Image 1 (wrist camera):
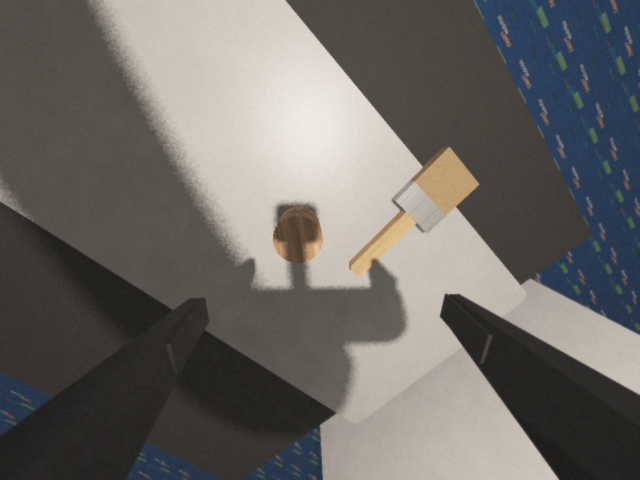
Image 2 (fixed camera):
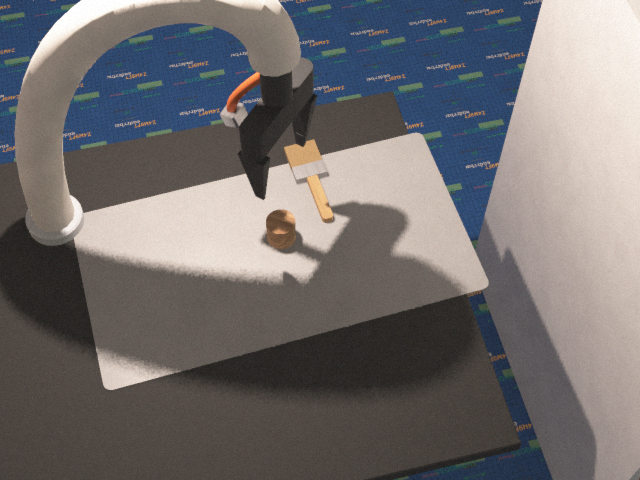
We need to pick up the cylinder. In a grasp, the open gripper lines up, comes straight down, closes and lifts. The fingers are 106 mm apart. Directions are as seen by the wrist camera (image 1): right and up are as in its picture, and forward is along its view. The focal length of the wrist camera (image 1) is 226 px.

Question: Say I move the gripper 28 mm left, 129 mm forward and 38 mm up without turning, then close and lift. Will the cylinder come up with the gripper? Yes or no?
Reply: Yes

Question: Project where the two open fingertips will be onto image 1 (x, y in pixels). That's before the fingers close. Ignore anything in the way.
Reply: (244, 232) and (348, 232)

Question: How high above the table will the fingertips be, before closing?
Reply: 20 mm

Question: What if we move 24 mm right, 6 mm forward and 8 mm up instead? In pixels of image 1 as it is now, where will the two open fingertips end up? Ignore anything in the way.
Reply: (265, 289) and (484, 286)

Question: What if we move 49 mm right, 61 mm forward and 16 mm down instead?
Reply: (319, 305) and (463, 303)

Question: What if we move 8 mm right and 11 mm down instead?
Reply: (226, 334) and (459, 328)

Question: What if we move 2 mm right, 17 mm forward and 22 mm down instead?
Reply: (228, 343) and (429, 337)
